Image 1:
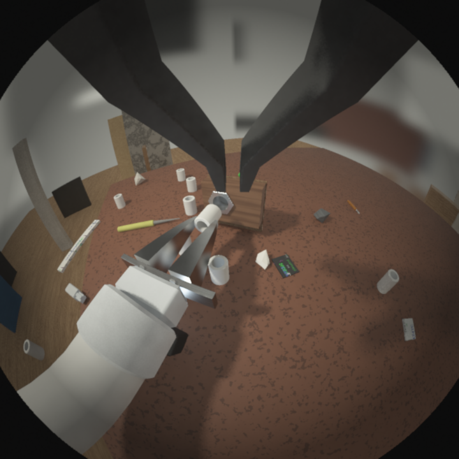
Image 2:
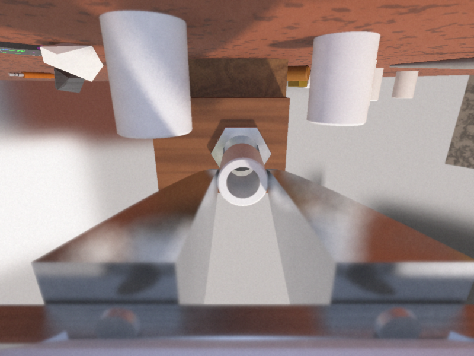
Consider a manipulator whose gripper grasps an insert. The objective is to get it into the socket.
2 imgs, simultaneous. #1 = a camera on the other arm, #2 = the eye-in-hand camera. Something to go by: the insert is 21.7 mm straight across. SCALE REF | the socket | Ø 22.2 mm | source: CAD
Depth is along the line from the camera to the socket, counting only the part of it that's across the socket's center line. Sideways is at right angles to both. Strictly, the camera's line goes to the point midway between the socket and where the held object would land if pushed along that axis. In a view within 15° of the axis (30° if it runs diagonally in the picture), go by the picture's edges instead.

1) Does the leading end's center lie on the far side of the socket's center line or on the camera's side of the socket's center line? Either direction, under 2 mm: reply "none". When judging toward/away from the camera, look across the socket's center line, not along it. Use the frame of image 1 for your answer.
none
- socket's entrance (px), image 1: (220, 203)
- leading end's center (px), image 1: (213, 211)
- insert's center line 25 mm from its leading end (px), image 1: (204, 223)
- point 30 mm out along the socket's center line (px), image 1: (210, 215)
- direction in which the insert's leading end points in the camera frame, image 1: [0.35, -0.63, 0.70]
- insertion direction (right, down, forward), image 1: [0.35, -0.63, 0.70]
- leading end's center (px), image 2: (241, 163)
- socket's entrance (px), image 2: (241, 153)
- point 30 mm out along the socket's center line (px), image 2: (241, 168)
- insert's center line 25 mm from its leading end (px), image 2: (242, 179)
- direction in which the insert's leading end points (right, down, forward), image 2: [0.00, -0.33, 0.94]
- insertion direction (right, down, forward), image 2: [0.00, -0.33, 0.94]
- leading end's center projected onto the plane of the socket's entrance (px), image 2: (241, 153)
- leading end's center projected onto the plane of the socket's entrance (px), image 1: (220, 203)
